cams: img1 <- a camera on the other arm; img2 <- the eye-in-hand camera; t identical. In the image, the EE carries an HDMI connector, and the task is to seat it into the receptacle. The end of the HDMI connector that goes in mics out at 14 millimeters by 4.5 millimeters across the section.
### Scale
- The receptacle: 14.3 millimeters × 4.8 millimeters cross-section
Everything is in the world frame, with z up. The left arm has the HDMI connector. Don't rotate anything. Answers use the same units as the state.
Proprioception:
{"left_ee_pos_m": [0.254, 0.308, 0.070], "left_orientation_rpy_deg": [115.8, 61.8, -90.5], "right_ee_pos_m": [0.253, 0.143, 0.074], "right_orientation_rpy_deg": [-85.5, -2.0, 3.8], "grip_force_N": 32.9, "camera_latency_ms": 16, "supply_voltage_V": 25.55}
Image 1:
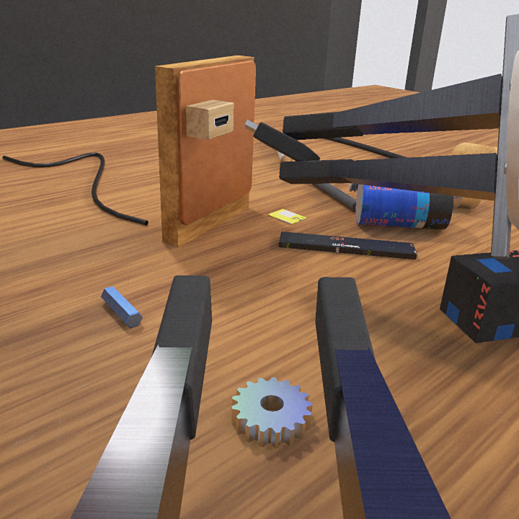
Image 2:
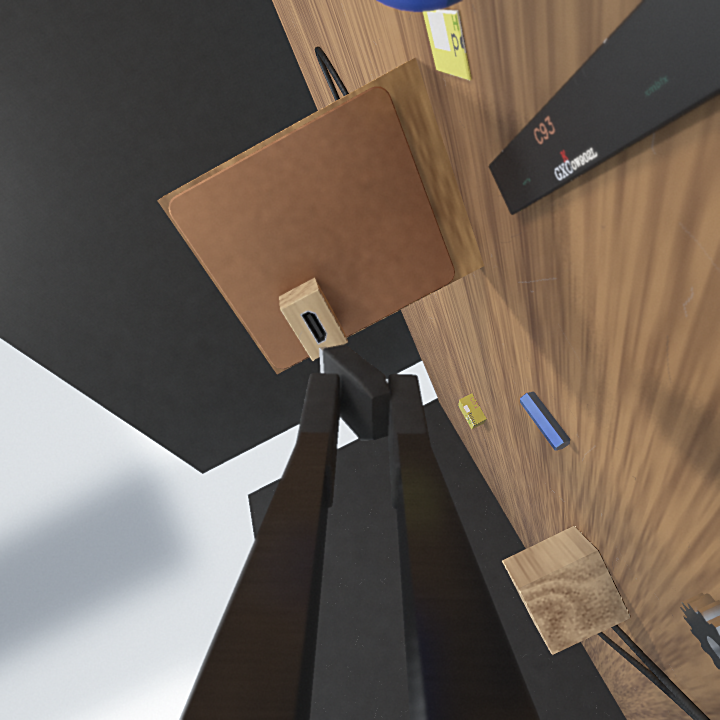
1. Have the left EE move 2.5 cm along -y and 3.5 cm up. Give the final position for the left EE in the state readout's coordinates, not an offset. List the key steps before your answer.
Now at [0.254, 0.308, 0.070]
Move by [0.000, -0.025, 0.035]
x: 0.254 + 0.000 = 0.254
y: 0.308 - 0.025 = 0.283
z: 0.070 + 0.035 = 0.105
Answer: [0.254, 0.283, 0.105]
